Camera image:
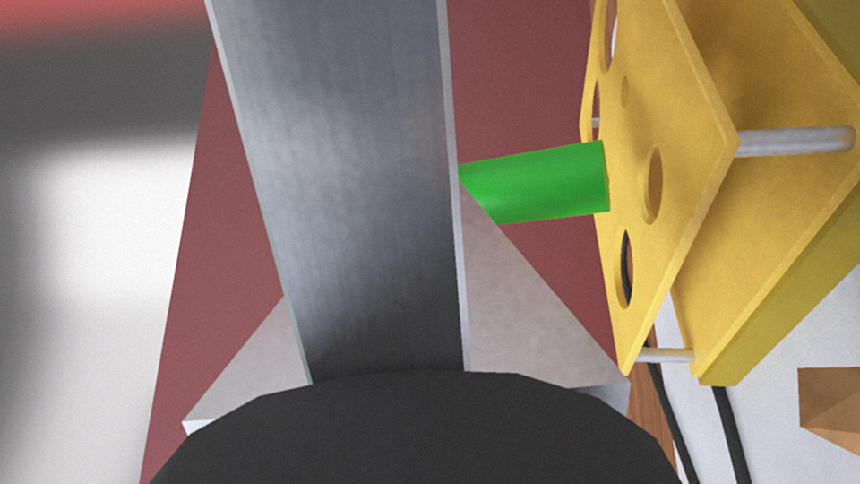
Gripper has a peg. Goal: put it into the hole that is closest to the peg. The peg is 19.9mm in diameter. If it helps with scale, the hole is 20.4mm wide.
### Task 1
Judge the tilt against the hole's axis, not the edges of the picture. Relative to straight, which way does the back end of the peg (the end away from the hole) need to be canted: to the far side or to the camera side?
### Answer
Camera side

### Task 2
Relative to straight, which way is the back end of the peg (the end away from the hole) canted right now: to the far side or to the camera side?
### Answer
Far side

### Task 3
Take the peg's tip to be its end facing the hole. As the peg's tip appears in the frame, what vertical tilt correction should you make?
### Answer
Tip tilted down

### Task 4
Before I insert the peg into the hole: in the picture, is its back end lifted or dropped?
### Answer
Dropped

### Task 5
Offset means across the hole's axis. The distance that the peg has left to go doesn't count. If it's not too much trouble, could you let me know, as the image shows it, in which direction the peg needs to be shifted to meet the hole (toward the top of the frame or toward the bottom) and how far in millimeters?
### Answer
Toward the bottom of the frame, 2 mm

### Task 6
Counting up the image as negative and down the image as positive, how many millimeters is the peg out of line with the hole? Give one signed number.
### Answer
-2 mm

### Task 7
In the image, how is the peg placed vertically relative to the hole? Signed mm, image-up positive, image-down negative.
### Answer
+2 mm
